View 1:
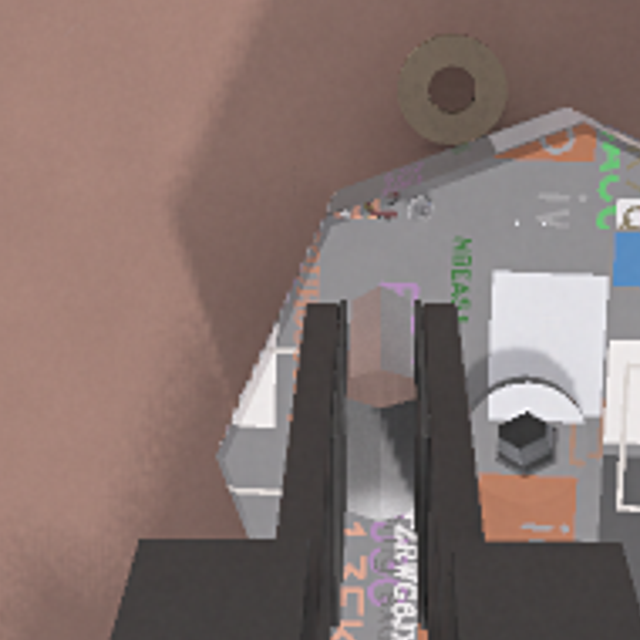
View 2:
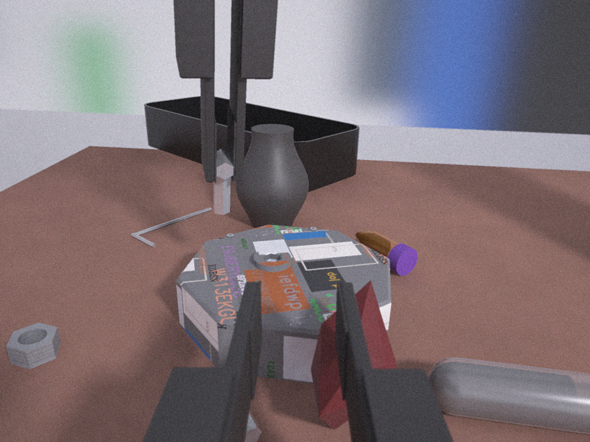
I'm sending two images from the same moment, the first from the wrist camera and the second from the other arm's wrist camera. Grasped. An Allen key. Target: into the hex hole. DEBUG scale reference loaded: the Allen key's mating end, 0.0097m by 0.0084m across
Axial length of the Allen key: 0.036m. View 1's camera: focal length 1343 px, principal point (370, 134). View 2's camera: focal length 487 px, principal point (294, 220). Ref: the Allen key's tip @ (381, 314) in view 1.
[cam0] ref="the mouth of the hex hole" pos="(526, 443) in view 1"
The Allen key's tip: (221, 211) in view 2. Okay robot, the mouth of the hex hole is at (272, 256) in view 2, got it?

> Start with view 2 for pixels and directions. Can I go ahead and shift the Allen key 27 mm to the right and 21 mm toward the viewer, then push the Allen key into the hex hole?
Not yet. Swing the Allen key's back end 3 degrees to the left and 11 degrees away from the viewer, pivoting on its tip. Then make that move, and push it straight in.
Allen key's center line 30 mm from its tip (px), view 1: (380, 420)
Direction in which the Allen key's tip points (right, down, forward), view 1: [0.01, -0.31, 0.95]
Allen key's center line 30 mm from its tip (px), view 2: (222, 162)
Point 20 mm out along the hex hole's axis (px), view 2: (272, 222)
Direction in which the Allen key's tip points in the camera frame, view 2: [-0.09, 0.83, 0.56]
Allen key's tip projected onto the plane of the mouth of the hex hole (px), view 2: (222, 240)
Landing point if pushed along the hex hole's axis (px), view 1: (383, 285)

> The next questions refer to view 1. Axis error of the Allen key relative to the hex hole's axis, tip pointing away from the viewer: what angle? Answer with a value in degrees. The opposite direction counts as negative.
-11

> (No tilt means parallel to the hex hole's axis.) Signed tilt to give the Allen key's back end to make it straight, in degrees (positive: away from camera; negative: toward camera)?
-11°
